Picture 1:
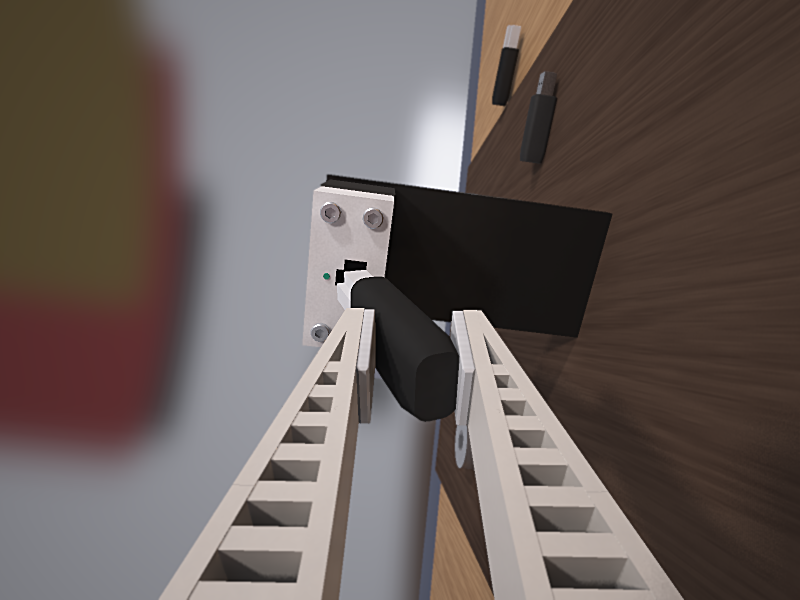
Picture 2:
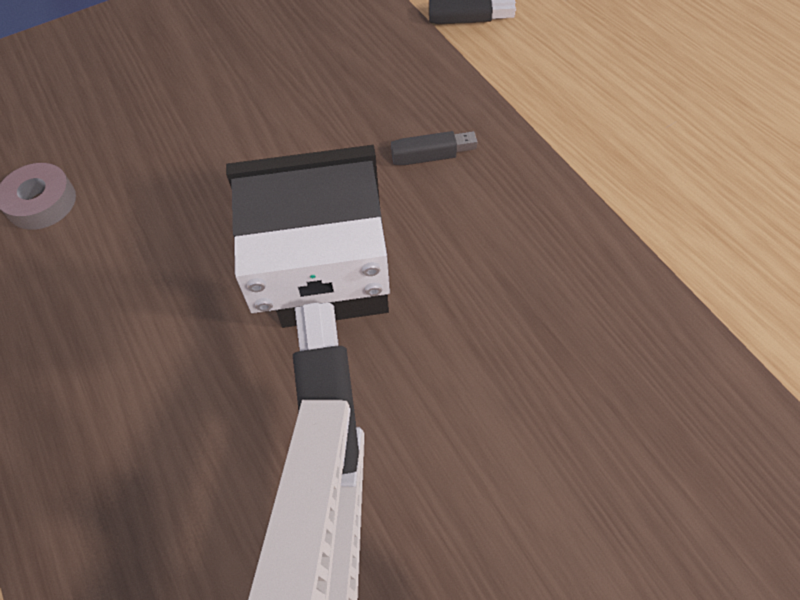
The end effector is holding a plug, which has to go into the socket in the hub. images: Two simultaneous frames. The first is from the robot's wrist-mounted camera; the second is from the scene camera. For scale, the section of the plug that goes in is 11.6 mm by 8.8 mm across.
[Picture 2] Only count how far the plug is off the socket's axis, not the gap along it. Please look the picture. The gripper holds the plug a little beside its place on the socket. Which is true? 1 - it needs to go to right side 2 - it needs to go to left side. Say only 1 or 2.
1

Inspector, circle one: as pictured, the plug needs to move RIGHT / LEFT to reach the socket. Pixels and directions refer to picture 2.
Right

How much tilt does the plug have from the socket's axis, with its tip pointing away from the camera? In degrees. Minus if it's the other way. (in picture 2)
-20

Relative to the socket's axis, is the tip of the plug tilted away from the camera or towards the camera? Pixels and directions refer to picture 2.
towards

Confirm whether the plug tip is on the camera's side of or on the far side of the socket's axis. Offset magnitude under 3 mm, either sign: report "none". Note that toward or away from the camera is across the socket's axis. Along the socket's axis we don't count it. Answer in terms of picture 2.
none

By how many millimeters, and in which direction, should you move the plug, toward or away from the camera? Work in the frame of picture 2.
1.0 mm toward the camera

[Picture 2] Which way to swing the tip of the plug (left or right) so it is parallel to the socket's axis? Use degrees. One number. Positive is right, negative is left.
1

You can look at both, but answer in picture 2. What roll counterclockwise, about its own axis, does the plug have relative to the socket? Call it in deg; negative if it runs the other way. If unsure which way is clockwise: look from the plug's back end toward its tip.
7
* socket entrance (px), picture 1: (353, 279)
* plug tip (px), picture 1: (355, 289)
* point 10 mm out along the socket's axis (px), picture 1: (351, 289)
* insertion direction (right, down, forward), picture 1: [-0.02, -0.32, 0.95]
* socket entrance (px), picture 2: (316, 289)
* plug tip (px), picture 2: (314, 306)
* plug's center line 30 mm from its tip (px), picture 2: (324, 394)
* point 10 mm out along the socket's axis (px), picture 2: (318, 314)
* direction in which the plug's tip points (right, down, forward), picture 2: [-0.14, -0.97, 0.19]
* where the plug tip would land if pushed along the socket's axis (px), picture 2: (313, 291)
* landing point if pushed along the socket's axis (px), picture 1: (356, 283)
